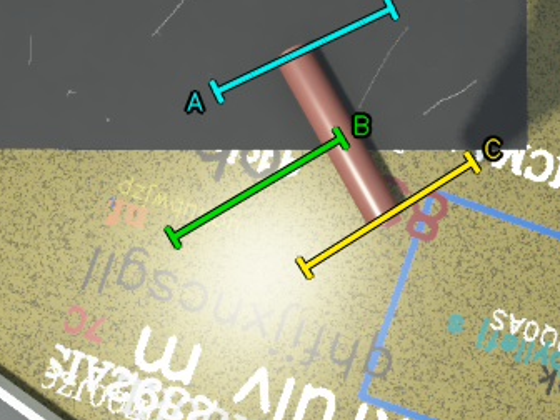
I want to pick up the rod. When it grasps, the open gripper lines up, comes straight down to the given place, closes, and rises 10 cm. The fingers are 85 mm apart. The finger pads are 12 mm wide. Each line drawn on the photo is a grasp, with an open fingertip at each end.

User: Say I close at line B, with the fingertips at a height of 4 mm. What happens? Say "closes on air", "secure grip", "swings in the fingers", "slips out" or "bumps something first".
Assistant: bumps something first
